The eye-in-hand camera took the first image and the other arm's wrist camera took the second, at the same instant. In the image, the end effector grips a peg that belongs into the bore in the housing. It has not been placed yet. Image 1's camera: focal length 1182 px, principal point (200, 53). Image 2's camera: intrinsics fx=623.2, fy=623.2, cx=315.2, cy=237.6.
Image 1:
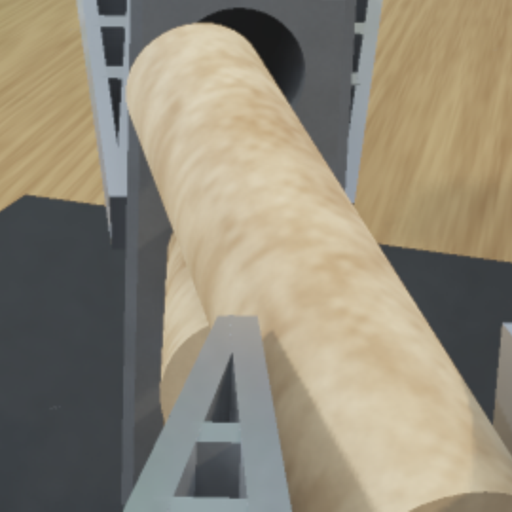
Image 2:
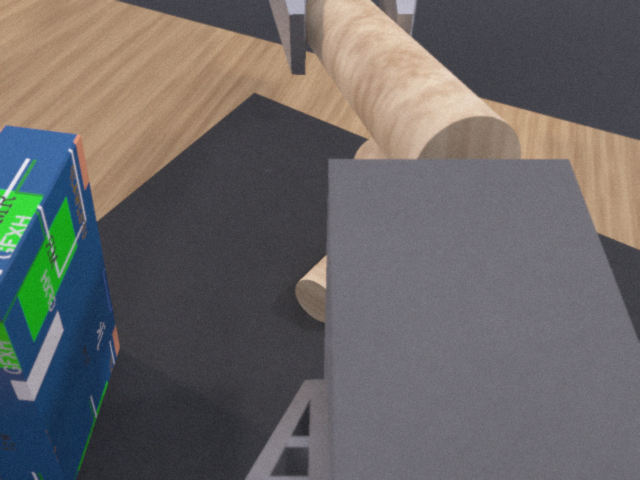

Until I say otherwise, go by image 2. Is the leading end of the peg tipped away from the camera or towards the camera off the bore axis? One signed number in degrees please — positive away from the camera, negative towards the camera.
-10
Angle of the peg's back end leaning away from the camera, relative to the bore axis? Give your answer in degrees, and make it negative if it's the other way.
+10
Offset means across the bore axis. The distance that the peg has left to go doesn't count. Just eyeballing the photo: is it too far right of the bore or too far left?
It's too far right.
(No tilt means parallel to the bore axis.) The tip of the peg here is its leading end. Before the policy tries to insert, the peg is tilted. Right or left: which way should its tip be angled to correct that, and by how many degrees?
Left, 17 degrees
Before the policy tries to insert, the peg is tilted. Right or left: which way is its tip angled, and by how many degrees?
Right, 17 degrees
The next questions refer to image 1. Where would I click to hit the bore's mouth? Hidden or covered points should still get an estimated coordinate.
(238, 73)
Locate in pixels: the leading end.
(195, 87)
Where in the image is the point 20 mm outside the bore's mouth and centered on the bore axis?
(244, 107)
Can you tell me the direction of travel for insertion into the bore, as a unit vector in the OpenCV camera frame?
[-0.01, -0.21, 0.98]
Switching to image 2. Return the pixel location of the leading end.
(466, 170)
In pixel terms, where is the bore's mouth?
(435, 214)
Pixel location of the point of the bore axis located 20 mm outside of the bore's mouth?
(421, 131)
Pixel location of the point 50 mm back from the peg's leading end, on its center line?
(375, 65)
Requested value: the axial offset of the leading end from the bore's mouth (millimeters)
9.9 mm
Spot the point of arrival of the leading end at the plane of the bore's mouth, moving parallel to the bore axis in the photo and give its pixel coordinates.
(476, 213)
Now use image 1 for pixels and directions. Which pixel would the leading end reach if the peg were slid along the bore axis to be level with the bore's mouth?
(194, 71)
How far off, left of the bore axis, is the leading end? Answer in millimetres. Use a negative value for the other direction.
+6.5
